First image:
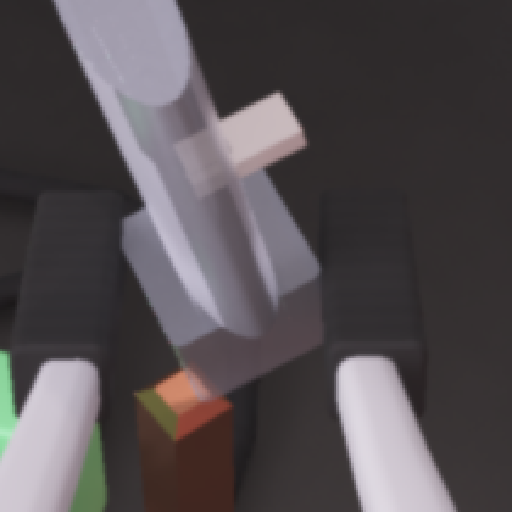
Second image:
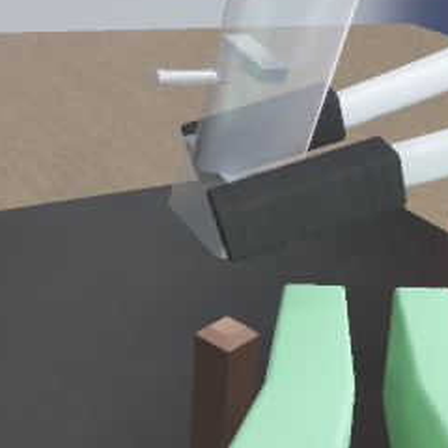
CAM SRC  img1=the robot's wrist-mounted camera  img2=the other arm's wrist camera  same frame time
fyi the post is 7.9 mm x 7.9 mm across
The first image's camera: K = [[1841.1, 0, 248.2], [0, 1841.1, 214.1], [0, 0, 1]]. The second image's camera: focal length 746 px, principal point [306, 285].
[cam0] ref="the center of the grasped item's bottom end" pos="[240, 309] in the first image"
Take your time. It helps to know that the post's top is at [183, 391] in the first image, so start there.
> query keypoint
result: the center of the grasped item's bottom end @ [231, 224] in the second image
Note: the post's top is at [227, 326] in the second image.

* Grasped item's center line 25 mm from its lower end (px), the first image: [189, 186]
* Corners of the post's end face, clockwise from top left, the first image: [154, 388], [187, 367], [211, 395], [178, 415]
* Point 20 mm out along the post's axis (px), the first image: [177, 283]
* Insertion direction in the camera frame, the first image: [0.00, 0.64, 0.77]
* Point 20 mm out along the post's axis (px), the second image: [234, 221]
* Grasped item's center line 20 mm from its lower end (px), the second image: [261, 119]
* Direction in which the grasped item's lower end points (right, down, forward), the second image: [-0.29, 0.76, 0.58]
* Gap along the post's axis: 16 mm
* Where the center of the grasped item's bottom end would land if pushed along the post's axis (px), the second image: [225, 306]
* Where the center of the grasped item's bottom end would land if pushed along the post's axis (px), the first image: [240, 397]

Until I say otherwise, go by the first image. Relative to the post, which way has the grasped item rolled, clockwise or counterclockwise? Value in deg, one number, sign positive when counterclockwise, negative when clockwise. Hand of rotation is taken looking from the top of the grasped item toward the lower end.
-12.3

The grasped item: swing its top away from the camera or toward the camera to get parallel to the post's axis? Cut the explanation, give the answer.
Away

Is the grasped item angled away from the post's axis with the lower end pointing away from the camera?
Yes

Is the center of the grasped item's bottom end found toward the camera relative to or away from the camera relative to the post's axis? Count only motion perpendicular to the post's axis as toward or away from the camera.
Toward

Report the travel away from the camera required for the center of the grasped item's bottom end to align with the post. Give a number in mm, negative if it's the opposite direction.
1

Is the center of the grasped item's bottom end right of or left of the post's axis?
Right

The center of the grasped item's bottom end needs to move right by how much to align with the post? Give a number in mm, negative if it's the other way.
-6

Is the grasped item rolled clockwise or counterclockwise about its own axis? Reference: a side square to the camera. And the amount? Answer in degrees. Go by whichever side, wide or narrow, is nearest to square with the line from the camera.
Counterclockwise, 5.5 deg

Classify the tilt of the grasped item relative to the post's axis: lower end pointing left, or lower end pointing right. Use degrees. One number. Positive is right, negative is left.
10.9

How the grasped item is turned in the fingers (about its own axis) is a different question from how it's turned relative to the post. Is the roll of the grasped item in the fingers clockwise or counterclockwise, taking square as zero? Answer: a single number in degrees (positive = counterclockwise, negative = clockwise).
25.0
